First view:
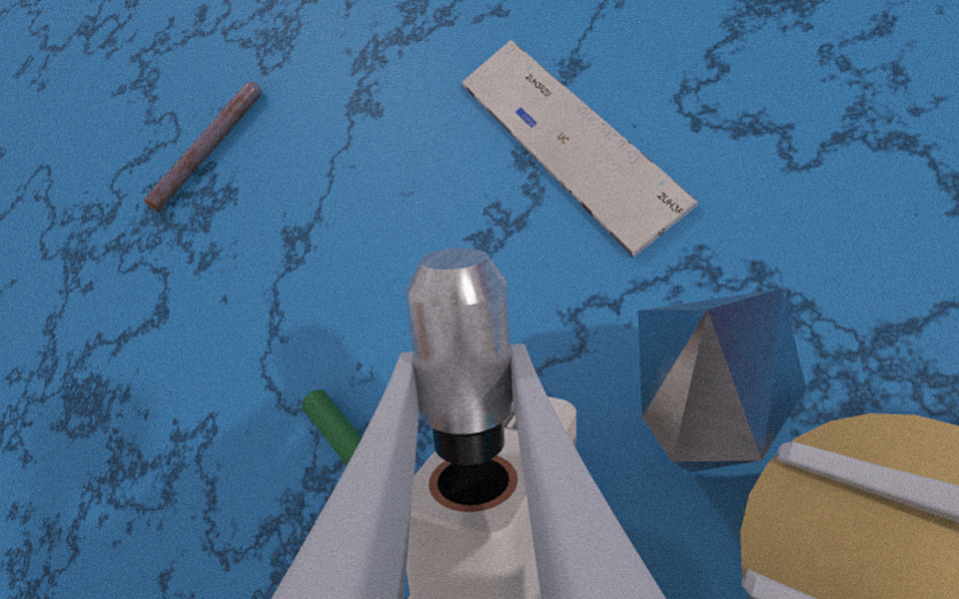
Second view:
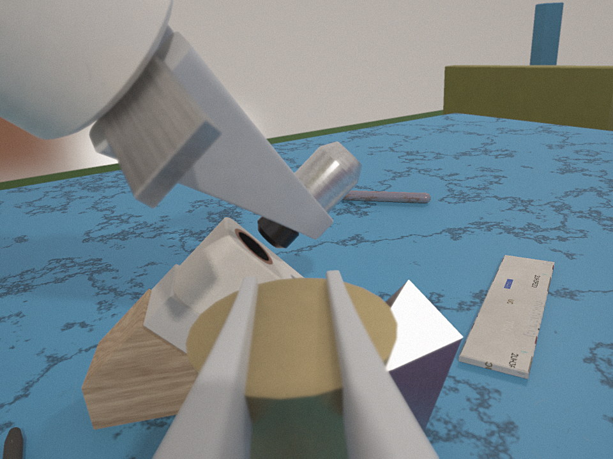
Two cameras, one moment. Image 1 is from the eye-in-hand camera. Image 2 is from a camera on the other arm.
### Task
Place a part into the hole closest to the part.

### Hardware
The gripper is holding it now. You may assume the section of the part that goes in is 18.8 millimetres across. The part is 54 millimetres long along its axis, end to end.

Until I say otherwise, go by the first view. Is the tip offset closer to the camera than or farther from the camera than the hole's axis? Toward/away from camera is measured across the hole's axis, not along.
Farther
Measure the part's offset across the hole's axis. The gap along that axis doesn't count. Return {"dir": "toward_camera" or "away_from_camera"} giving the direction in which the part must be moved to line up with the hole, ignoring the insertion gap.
{"dir": "toward_camera"}
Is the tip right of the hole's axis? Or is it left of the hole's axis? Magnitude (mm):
Left, 0.1 mm
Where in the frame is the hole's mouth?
(473, 480)
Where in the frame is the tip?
(470, 451)
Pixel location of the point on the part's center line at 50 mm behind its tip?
(455, 275)
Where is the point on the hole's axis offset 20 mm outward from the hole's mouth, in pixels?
(467, 416)
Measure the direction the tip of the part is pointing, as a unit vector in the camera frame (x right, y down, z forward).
[0.06, 0.92, 0.38]
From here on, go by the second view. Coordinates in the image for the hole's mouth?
(253, 246)
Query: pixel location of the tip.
(268, 238)
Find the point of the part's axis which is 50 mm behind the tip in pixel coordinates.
(343, 160)
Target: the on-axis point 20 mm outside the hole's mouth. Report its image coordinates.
(283, 215)
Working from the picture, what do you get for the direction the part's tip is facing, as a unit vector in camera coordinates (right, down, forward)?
[-0.69, 0.71, 0.13]
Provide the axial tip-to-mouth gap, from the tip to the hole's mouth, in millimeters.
6.8 mm
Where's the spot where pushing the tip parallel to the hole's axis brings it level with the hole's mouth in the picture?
(258, 248)
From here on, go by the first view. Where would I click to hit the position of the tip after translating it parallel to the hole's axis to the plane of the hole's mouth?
(472, 471)
